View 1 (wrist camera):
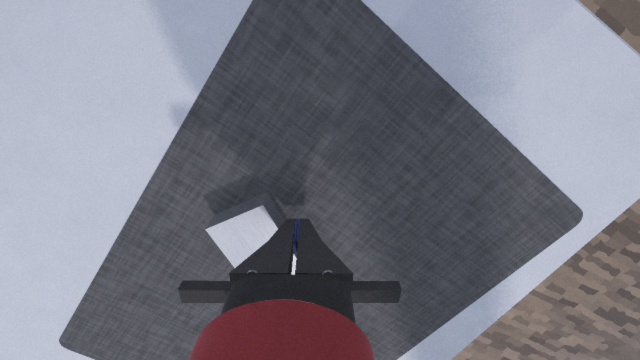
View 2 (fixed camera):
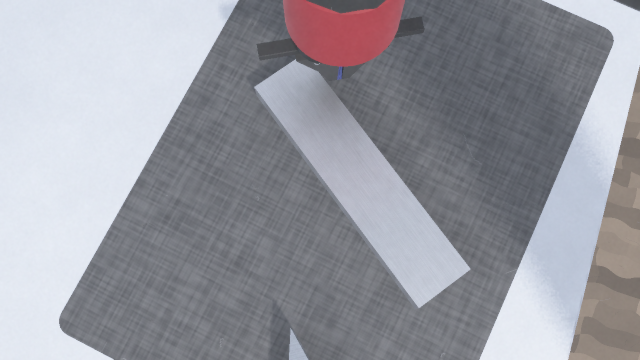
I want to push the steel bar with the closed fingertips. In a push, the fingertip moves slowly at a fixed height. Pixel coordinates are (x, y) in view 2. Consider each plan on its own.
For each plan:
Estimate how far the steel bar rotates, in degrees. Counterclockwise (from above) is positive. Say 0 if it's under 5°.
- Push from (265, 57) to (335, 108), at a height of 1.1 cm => -11
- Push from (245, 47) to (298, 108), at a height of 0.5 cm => 0
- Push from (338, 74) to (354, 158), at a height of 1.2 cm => 15
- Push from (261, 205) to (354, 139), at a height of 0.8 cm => -26
